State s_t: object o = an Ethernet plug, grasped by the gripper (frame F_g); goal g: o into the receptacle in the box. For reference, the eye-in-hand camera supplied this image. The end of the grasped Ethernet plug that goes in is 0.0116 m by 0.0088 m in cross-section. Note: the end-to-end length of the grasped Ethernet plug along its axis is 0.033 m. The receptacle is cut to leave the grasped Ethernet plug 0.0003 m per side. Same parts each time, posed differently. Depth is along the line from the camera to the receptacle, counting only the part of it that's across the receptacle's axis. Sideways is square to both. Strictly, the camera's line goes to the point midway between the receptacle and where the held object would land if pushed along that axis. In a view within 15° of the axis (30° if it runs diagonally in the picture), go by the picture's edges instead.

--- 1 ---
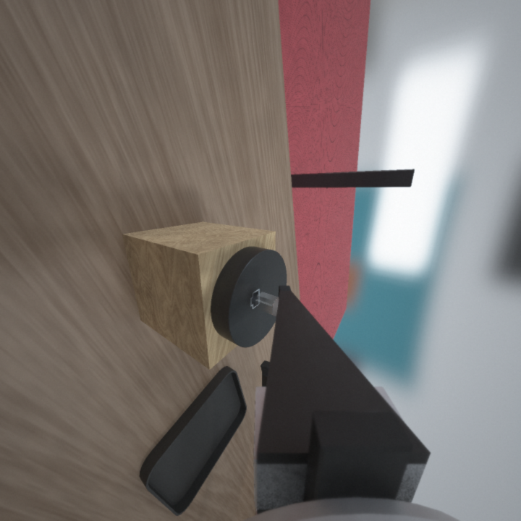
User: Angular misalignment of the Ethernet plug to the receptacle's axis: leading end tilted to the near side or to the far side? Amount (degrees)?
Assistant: 0°
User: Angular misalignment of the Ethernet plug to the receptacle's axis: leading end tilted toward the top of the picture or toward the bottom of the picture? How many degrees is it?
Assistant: 0°
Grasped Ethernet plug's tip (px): (259, 300)

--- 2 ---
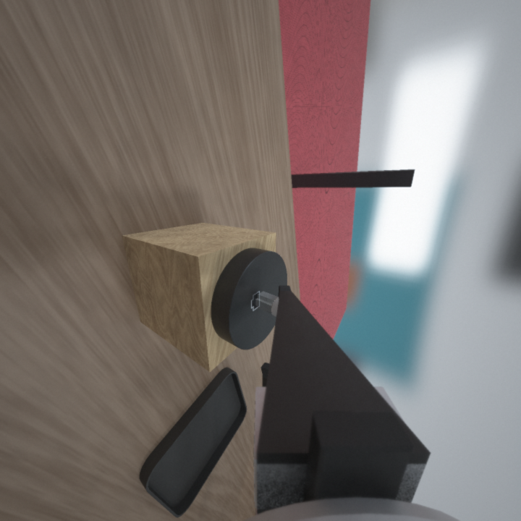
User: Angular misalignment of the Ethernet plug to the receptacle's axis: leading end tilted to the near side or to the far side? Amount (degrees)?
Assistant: Far side, 3°
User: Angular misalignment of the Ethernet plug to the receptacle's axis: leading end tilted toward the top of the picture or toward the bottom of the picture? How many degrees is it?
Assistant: Up, 2°
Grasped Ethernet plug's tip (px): (260, 299)

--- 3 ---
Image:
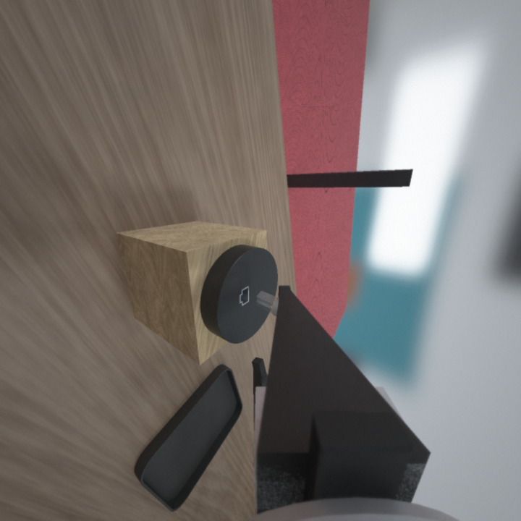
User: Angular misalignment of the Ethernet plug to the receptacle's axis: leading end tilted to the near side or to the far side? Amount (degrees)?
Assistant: Far side, 3°
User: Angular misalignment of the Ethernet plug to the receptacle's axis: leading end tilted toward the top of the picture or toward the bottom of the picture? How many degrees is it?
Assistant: Up, 4°
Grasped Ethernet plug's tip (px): (260, 298)

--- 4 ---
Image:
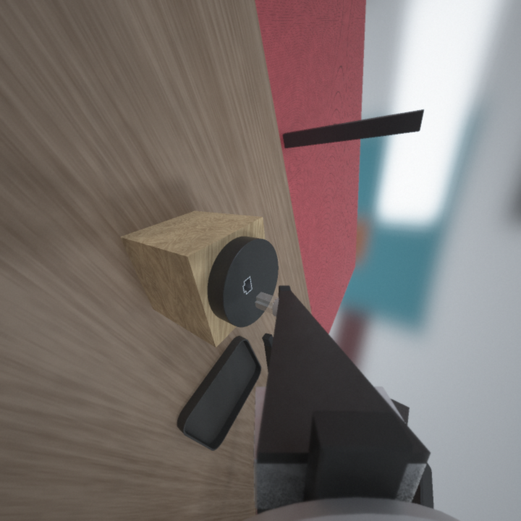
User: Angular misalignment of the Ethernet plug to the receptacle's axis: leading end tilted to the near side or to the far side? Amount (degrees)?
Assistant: 0°
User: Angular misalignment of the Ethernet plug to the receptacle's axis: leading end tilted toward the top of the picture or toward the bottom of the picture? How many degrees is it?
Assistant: 0°
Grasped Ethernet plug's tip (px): (259, 300)

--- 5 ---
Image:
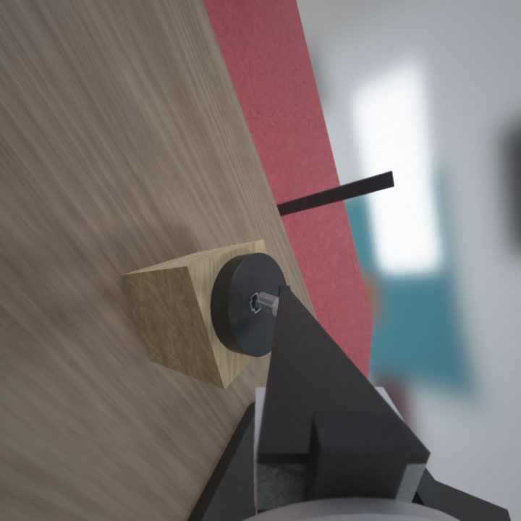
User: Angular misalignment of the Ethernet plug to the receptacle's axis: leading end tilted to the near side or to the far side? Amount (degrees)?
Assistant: Near side, 5°
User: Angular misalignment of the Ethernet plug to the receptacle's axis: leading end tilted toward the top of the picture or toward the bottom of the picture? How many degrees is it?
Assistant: Up, 16°
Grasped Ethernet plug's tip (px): (259, 300)
